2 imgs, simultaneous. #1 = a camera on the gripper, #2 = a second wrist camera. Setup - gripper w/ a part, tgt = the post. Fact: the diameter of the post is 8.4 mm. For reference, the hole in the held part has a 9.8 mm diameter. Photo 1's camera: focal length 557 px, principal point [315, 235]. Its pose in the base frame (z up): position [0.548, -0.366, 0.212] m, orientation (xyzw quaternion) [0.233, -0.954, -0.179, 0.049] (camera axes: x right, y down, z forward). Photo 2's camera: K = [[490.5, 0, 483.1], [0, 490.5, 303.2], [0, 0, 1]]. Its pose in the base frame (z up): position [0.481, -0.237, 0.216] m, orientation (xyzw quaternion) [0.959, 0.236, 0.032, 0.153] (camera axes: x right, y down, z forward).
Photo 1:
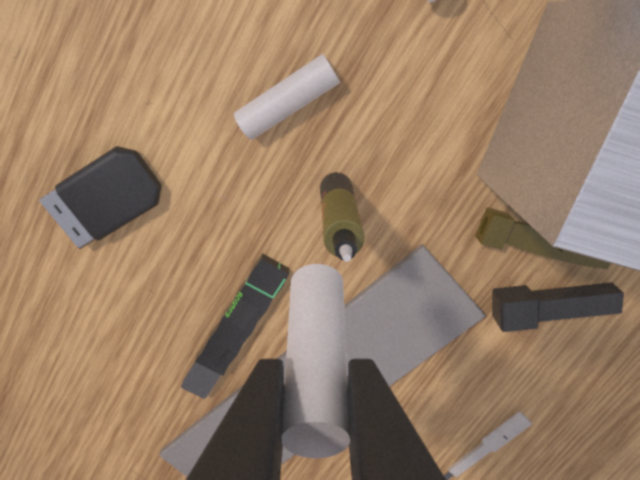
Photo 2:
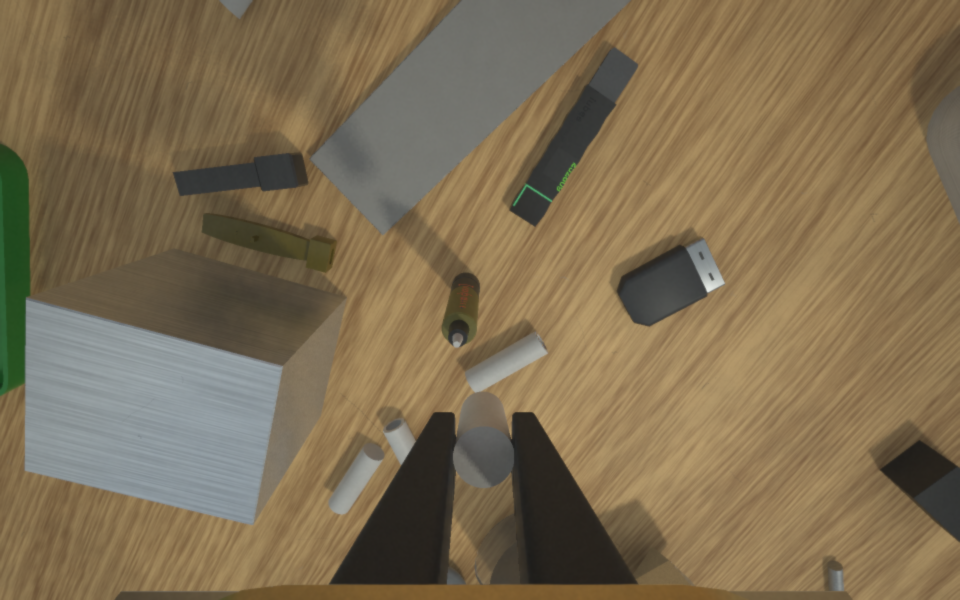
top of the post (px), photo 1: [347, 258]
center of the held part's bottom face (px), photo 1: [317, 282]
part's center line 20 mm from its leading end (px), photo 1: [316, 342]
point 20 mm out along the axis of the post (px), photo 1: [351, 285]
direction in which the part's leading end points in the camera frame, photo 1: [0.01, -0.64, 0.77]
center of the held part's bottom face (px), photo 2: [482, 413]
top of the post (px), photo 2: [456, 344]
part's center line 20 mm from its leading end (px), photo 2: [483, 428]
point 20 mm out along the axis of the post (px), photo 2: [452, 367]
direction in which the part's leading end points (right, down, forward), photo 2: [-0.01, 0.01, 1.00]
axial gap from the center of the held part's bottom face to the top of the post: 35.2 mm
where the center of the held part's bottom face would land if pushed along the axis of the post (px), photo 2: [483, 365]
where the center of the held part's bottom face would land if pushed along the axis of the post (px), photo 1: [315, 234]
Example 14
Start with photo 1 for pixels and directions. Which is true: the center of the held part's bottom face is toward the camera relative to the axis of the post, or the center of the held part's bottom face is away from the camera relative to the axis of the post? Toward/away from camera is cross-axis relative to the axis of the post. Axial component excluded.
toward
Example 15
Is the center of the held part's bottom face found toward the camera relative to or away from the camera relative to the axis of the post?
toward
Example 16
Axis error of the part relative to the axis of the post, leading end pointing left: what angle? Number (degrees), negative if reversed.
-2.8
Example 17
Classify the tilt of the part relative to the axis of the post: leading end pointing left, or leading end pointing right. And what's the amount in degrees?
2.8° right
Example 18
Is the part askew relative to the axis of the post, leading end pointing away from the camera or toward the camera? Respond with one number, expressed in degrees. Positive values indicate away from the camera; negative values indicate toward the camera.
-18.1
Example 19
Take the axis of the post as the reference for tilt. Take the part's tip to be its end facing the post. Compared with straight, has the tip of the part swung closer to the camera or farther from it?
closer
